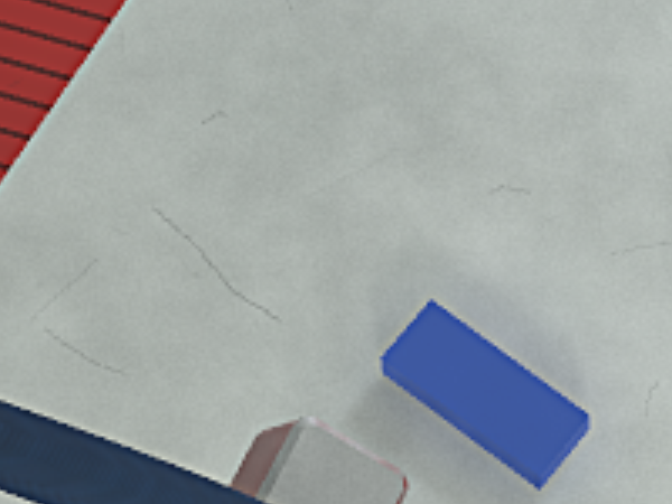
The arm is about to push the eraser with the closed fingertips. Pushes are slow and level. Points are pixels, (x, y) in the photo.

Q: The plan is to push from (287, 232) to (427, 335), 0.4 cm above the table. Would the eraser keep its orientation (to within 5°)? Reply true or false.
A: true
